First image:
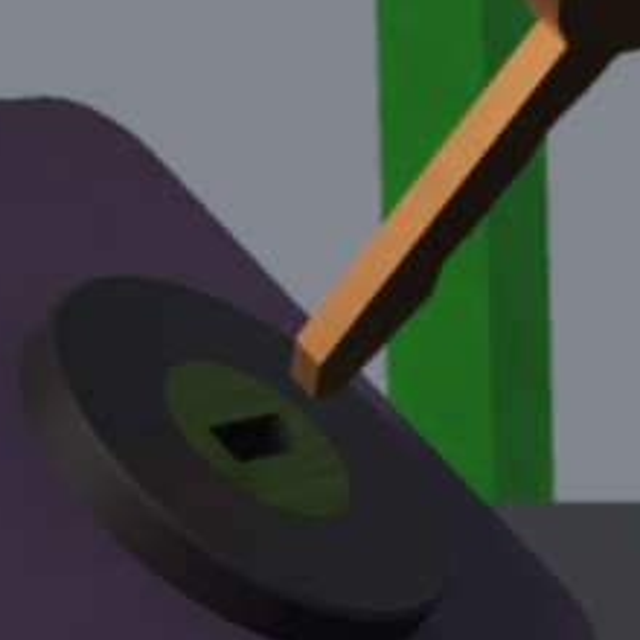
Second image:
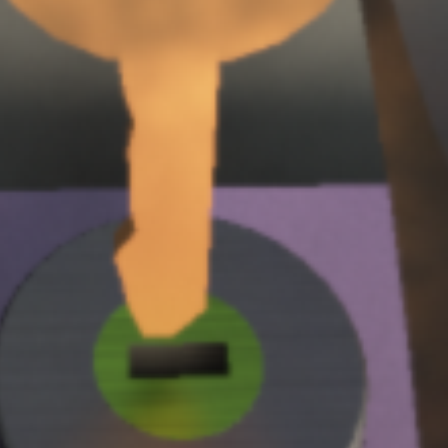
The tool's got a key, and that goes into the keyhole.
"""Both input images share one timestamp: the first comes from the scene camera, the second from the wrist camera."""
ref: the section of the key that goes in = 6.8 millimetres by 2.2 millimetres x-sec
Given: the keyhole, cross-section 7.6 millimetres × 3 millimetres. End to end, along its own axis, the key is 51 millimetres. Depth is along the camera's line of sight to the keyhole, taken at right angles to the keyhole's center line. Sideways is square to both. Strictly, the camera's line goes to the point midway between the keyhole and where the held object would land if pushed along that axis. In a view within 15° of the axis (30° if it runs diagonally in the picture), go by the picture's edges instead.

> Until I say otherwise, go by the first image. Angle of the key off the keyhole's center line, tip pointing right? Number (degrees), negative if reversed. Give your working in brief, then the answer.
Tip at (311, 385)
20 mm back along its center line: (511, 127)
If it were straight, that would be at (511, 127)
The difference has a component of 0.0 px left
At about 18.04 px/mm, that's 0.0 / 18.04 = 0.0 mm
Its back end leans asin(0.0 / 20) = 0° that way
Answer: 0

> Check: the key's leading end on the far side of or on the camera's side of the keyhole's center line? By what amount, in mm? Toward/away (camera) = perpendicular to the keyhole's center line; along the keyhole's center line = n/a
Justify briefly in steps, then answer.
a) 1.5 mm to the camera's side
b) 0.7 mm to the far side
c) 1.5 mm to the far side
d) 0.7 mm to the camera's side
The first image: tip at (311, 385), keyhole at (257, 438)
The second image: tip at (157, 323), keyhole at (178, 360)
Let g be the gap along the axis, d the offset away from the first image's camera, and s the offset to the right in the first image
s ≈ 0.6 mm
In the first image it looks 4.4 mm out along the axis: 0.89 g + 0.45 d = 4.4
In the second image it looks -1.6 mm across the axis (right is positive): -0.9 d - 0.44 s = -1.6
Solving: g = 4.2 mm, d = 1.5 mm
Answer: c

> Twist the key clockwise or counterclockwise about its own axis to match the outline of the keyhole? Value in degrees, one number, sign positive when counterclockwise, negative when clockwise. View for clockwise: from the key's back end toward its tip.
+3

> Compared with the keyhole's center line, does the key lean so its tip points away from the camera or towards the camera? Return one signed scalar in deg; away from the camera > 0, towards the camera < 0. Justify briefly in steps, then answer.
Tip at (311, 385)
20 mm back along its center line: (511, 127)
If it were straight, that would be at (511, 127)
The difference has a component of 0.0 px towards the camera
At about 6.29 px/mm, that's 0.0 / 6.29 = 0.0 mm
Its back end leans asin(0.0 / 20) = 0° that way
Answer: 0
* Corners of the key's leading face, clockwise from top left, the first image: (290, 373), (309, 370), (332, 396), (313, 399)
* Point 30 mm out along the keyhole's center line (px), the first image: (560, 46)
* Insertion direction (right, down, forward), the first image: [-0.52, 0.70, 0.49]
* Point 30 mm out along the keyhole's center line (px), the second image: (190, 55)
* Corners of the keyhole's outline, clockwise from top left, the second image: (127, 344), (226, 342), (230, 377), (128, 379)
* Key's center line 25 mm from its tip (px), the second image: (165, 65)
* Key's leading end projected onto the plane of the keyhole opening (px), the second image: (156, 360)
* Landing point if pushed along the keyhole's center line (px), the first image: (272, 434)
